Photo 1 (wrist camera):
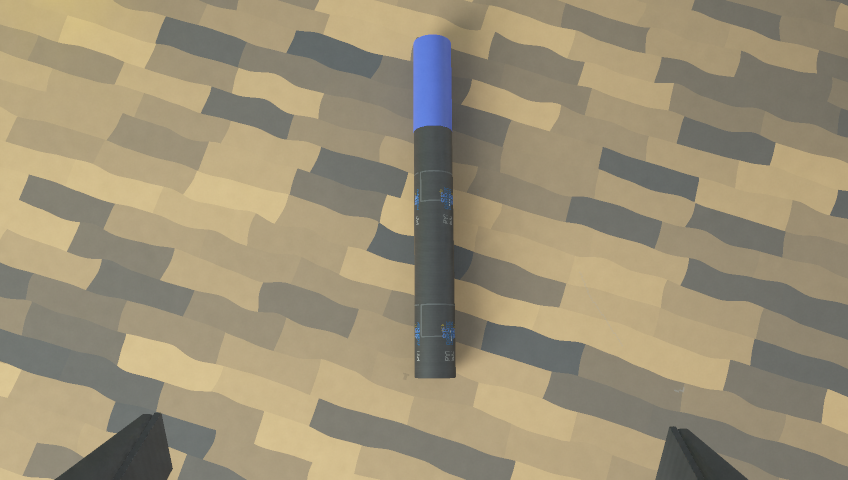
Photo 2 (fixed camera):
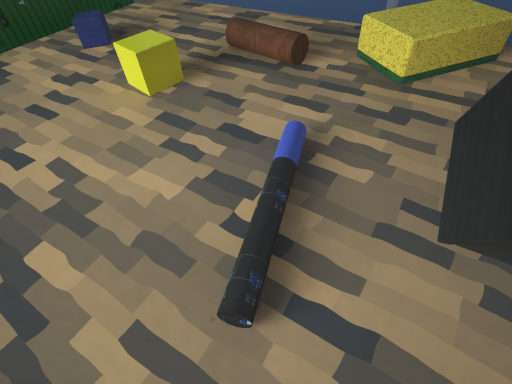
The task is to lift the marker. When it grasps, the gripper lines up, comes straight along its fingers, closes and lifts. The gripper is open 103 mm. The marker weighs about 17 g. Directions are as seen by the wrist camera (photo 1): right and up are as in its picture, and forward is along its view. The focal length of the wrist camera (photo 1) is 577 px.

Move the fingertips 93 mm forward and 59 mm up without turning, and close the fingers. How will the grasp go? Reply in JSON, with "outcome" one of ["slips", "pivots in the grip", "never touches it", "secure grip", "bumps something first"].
{"outcome": "never touches it"}

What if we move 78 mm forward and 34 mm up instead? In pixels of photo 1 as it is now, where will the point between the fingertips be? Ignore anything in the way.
[418, 267]

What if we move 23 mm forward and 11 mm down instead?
[416, 458]

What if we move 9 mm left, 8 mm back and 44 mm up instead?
[366, 236]

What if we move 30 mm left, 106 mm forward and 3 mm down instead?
[341, 358]

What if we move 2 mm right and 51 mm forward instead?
[425, 385]

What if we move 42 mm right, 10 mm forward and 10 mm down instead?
[599, 473]

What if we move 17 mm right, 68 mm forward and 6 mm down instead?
[470, 390]
